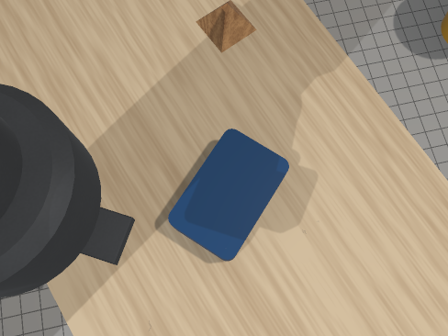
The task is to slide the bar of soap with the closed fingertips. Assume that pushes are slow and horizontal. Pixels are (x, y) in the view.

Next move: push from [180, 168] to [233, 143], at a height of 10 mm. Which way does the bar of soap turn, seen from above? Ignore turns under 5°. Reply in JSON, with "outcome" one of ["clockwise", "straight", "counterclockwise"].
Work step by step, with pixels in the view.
In the view, it goes mostly right.
The center of mass is at [229, 194].
The push's line passes above the center of mass.
Pushing right, above the center of mass, turns it clockwise.
Answer: {"outcome": "clockwise"}
